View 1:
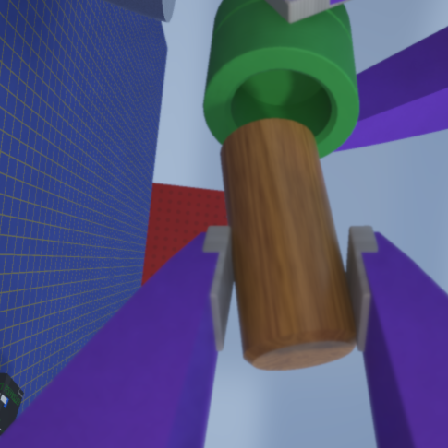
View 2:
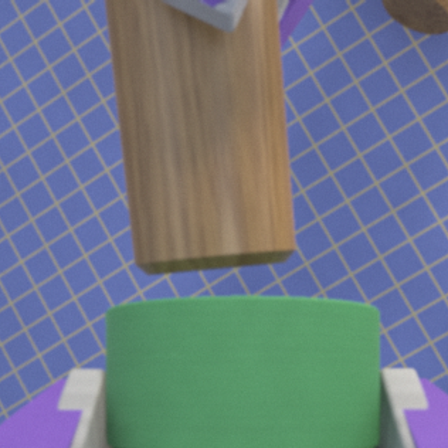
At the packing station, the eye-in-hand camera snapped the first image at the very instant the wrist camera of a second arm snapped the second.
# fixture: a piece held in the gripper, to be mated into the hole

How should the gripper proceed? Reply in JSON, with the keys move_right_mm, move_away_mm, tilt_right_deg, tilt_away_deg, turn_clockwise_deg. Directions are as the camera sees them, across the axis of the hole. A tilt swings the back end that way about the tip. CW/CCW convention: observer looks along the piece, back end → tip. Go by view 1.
{"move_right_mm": 3.9, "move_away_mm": -4.7, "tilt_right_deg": -9, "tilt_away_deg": -5, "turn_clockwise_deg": 0}
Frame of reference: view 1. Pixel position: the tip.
(267, 146)
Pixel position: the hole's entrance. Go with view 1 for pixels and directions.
(281, 115)
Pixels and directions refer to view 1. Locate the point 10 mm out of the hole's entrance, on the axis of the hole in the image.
(280, 140)
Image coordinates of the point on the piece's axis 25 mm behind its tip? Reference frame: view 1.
(279, 219)
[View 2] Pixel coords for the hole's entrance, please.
(242, 312)
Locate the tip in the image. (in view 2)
(216, 269)
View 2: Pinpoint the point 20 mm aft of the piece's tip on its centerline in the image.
(205, 150)
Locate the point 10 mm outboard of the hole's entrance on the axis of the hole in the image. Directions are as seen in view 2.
(242, 253)
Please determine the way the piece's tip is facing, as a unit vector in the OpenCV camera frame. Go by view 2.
[0.09, 0.98, 0.18]
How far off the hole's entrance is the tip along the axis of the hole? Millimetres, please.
8.0 mm
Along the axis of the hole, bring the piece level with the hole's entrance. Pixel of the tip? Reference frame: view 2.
(216, 314)
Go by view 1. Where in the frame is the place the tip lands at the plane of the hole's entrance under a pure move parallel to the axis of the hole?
(267, 127)
